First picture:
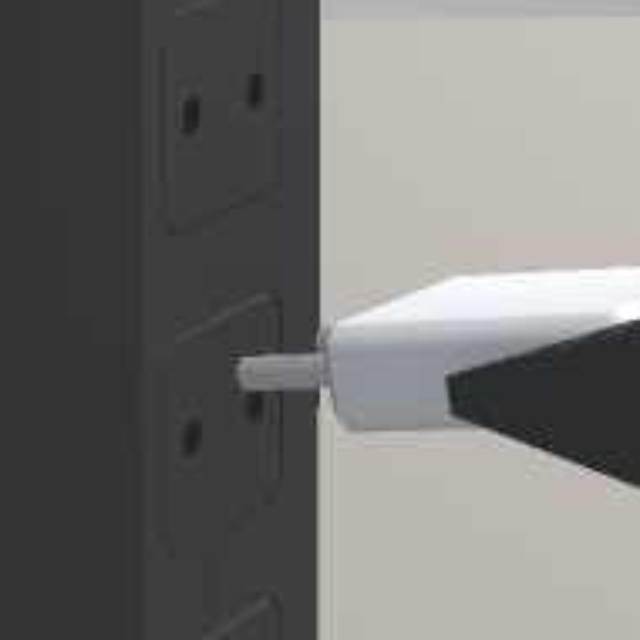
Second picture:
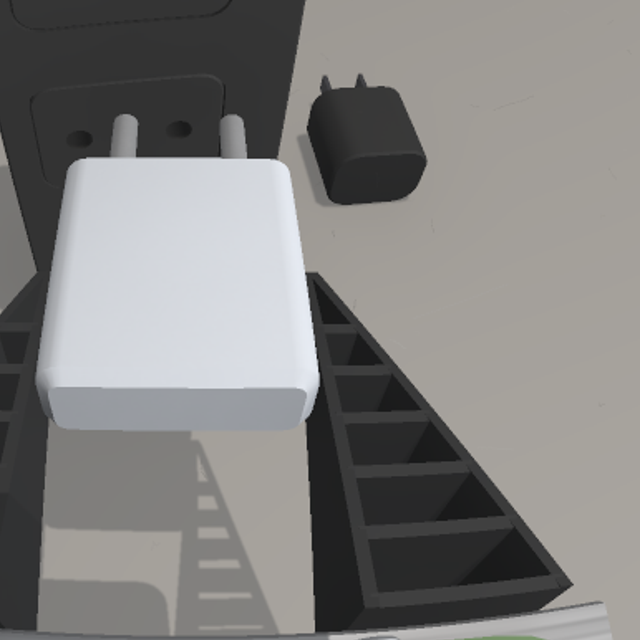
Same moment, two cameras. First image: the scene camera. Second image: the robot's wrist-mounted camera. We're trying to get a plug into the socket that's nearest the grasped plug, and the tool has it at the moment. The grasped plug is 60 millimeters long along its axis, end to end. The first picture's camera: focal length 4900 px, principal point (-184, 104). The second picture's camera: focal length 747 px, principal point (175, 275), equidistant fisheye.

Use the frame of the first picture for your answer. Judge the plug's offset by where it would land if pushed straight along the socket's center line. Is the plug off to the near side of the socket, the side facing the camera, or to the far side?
far
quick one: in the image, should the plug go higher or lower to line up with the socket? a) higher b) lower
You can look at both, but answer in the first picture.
b
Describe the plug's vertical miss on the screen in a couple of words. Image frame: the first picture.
Too far up
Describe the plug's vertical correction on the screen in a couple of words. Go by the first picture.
Move it down
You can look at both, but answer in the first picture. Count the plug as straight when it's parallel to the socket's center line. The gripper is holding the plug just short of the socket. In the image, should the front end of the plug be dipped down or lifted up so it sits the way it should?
up
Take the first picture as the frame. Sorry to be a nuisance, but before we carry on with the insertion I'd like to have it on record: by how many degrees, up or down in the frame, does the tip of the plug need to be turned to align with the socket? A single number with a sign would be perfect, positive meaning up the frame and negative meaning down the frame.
+7°
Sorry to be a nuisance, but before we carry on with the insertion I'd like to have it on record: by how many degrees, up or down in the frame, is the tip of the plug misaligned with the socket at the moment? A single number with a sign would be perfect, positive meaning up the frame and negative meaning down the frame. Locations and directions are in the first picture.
-7°
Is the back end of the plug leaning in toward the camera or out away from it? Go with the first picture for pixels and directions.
toward
